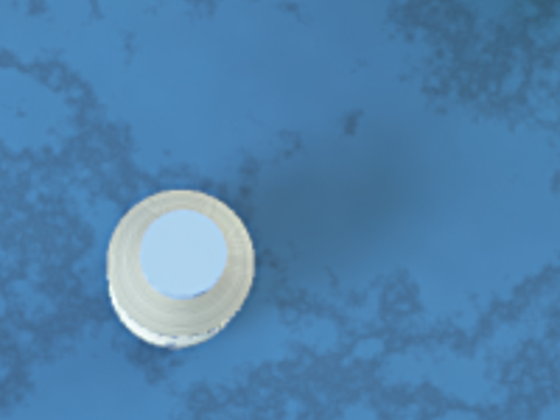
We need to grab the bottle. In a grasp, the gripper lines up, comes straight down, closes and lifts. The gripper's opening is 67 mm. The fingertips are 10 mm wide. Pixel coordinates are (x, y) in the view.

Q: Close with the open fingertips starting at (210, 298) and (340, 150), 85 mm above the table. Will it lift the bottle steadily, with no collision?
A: No
